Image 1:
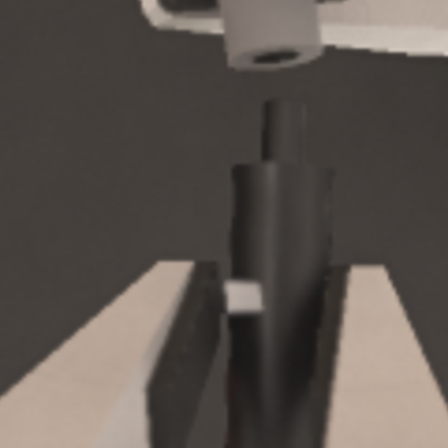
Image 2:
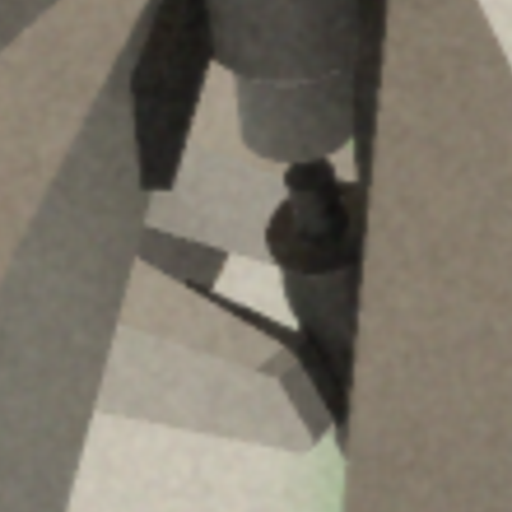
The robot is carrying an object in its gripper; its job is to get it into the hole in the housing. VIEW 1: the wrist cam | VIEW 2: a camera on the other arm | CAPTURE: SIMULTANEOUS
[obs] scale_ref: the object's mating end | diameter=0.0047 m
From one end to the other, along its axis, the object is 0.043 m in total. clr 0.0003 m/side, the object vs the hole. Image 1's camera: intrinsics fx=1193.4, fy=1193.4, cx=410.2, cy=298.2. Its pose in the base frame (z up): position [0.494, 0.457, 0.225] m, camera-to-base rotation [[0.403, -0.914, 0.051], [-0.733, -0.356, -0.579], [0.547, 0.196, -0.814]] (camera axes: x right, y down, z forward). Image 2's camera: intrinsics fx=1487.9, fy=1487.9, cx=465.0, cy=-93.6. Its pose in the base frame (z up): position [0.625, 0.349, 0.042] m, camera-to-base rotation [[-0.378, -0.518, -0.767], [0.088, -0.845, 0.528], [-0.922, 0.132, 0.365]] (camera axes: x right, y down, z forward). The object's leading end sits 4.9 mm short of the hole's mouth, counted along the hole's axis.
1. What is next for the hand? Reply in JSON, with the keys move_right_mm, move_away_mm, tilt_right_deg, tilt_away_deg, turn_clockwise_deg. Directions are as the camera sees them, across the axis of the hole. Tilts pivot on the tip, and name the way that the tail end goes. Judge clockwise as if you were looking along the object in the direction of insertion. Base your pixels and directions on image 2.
{"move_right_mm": -0.6, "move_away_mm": 0.9, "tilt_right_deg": -9, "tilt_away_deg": -6, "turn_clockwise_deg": 0}
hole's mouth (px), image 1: [276, 57]
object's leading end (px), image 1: [284, 103]
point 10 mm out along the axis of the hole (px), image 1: [290, 148]
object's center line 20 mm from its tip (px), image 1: [279, 285]
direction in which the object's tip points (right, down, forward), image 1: [0.03, -1.00, 0.02]
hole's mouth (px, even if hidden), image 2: [298, 125]
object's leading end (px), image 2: [308, 172]
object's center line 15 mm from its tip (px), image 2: [340, 277]
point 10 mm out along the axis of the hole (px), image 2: [305, 209]
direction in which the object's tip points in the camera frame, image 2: [-0.14, -0.78, -0.61]
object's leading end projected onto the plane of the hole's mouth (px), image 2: [305, 130]
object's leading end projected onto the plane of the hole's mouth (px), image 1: [277, 59]
